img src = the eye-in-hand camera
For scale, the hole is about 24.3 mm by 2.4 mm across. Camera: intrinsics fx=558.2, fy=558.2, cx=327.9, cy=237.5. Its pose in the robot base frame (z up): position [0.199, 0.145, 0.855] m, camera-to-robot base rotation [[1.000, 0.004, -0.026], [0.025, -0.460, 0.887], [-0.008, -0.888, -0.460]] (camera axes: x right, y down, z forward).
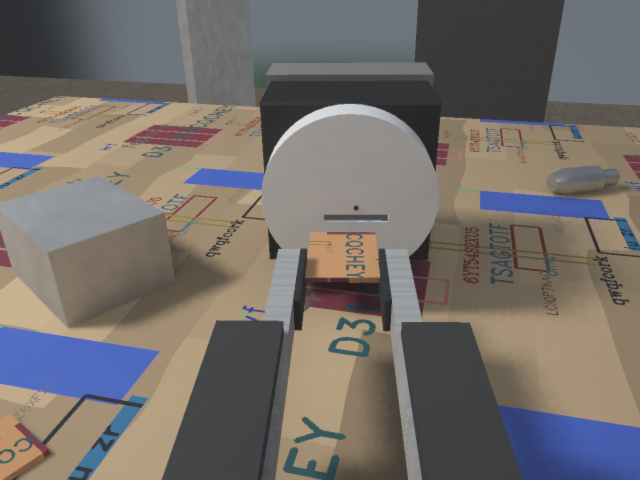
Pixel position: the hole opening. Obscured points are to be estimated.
(355, 218)

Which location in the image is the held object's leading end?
(342, 234)

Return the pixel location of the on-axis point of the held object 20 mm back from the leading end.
(342, 261)

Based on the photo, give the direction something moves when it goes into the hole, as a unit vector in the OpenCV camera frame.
[0.02, -0.46, 0.89]

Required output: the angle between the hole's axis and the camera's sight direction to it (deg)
25

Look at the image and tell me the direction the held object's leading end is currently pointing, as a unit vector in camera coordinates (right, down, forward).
[0.02, -0.46, 0.89]

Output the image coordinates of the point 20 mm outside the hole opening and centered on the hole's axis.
(357, 242)

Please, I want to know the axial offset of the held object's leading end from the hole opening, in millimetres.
7.7

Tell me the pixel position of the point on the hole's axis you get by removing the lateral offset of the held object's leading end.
(356, 227)

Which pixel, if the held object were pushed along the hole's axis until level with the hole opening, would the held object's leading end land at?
(342, 225)

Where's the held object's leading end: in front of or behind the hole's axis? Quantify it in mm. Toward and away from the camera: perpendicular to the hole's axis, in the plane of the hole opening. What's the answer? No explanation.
2.9 mm behind

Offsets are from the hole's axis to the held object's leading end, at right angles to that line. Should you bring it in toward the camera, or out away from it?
In toward the camera

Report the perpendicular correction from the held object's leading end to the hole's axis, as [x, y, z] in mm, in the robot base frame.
[5.0, 0.0, 3.1]

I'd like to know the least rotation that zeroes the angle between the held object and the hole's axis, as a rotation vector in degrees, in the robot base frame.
[0, 0, 0]

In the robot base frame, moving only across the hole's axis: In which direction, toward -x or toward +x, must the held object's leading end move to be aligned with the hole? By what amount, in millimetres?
5.0 mm +x

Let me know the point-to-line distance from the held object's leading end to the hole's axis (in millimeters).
5.9
